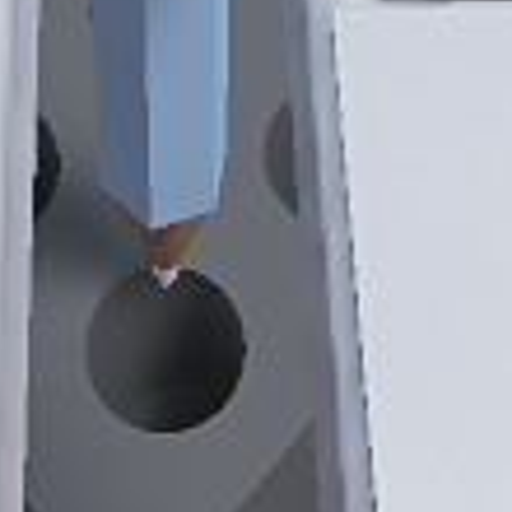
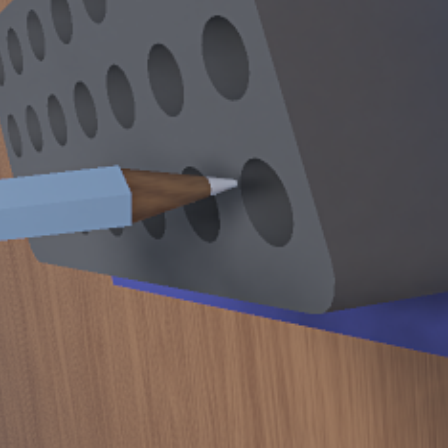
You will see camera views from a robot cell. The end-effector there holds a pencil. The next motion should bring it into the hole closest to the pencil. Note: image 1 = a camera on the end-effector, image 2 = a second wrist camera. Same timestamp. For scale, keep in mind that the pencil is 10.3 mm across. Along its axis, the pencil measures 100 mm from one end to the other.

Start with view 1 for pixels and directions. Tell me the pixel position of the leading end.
(166, 279)
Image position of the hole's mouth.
(165, 347)
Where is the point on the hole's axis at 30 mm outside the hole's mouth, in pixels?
(139, 162)
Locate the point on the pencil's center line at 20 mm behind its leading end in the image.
(163, 147)
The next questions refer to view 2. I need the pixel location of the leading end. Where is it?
(235, 183)
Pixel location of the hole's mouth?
(265, 202)
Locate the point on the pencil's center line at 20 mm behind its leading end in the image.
(100, 198)
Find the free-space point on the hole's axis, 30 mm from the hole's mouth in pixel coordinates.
(60, 239)
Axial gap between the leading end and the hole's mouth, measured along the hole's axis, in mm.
2.0 mm
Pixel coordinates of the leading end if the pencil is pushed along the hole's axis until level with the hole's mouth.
(249, 180)
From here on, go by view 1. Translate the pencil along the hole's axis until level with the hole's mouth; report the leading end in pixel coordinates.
(167, 290)
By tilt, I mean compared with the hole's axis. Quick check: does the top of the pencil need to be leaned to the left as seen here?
Yes.
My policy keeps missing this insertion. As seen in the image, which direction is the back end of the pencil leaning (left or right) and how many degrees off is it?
Right, 3.3 degrees
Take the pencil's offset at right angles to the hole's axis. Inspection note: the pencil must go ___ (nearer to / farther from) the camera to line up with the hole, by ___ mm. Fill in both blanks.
Nearer to, 4.4 mm
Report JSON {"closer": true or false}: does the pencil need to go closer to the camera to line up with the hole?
{"closer": true}
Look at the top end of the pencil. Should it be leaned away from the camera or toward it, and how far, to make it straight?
Toward the camera, 1.9 degrees
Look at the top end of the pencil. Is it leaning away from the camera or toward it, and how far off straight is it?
Away from the camera, 1.9 degrees
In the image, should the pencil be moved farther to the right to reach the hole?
No
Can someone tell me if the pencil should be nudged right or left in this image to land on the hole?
It should be nudged left.
